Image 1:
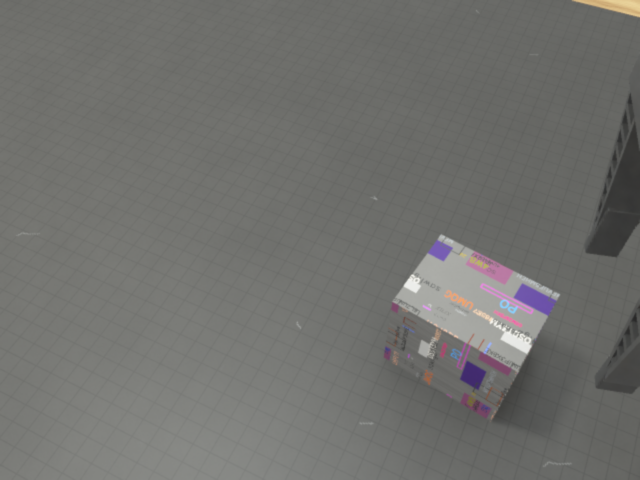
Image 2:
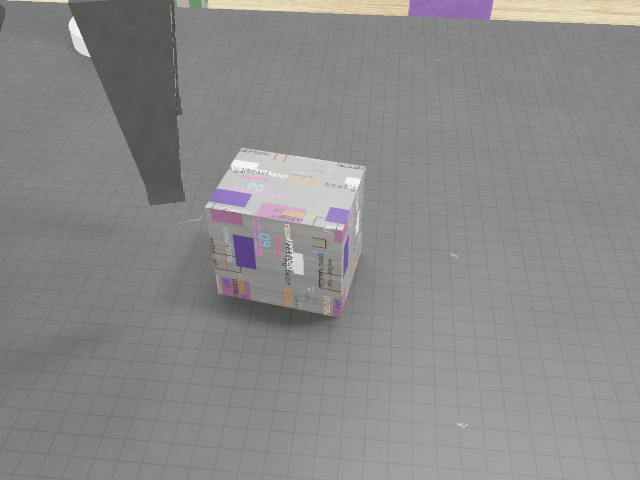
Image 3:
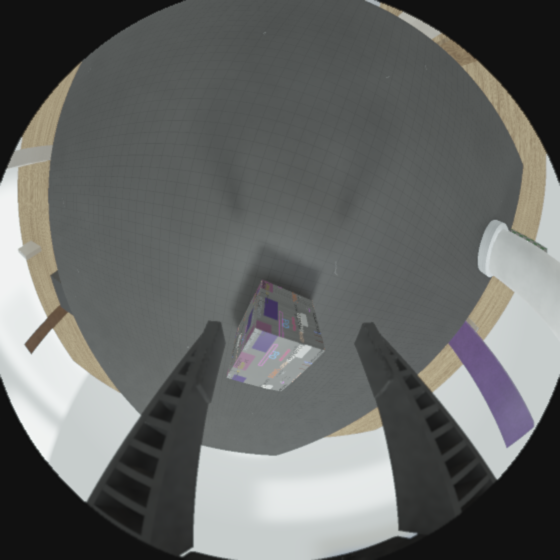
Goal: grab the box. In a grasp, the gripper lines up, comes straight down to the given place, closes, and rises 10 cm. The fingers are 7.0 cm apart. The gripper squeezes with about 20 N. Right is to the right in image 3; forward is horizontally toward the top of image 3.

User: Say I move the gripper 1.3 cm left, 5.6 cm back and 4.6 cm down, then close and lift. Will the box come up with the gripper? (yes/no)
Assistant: yes

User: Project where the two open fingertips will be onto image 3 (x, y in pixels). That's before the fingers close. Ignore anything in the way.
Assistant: (233, 340) and (311, 342)

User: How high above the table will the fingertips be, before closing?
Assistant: 4.0 cm

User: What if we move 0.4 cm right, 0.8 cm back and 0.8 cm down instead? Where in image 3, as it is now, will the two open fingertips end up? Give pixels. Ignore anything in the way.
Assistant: (236, 334) and (356, 334)

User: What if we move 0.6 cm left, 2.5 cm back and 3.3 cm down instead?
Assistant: (231, 325) and (326, 327)

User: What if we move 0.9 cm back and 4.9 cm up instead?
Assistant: (206, 432) and (382, 424)

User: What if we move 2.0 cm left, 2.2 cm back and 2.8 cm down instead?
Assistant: (211, 326) and (309, 329)
